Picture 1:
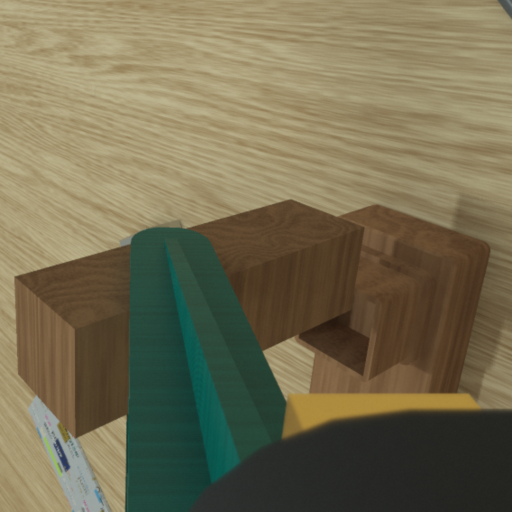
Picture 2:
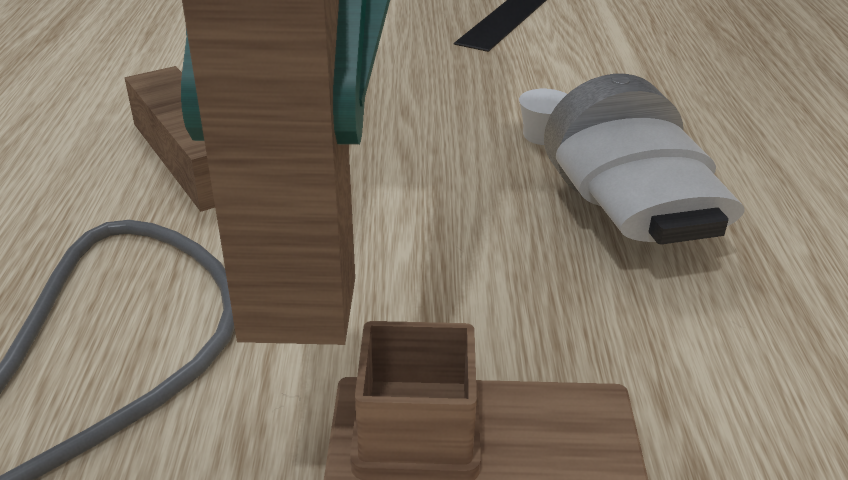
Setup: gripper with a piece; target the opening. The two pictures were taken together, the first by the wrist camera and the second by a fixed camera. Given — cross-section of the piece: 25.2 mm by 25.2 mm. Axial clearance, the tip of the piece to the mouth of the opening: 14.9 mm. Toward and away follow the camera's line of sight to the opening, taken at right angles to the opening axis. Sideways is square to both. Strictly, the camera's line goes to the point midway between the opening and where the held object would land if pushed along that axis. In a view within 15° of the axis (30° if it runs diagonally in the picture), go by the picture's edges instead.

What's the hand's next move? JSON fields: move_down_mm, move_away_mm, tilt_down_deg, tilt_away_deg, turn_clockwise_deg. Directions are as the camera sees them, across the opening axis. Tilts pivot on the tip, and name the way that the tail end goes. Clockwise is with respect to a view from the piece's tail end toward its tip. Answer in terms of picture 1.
{"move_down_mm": 20.5, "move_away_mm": 20.7, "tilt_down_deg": 0, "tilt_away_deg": 0, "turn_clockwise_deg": 0}
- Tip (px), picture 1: (320, 252)
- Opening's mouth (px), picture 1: (334, 322)
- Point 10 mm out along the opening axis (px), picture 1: (314, 332)
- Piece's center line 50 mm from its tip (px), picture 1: (190, 300)
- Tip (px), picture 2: (299, 308)
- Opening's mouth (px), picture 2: (417, 360)
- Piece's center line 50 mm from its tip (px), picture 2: (280, 125)
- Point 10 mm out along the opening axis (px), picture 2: (417, 330)
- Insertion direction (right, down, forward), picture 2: [-0.01, 0.81, 0.58]
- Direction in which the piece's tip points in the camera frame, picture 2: [-0.01, 0.81, 0.58]
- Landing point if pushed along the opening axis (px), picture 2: (303, 353)
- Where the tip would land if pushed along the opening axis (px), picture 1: (351, 241)

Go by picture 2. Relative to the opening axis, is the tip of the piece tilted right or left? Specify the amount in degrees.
Right, 0.2°

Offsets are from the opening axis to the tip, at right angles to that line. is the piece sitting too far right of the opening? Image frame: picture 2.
no

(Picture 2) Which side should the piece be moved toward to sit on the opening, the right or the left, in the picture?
right
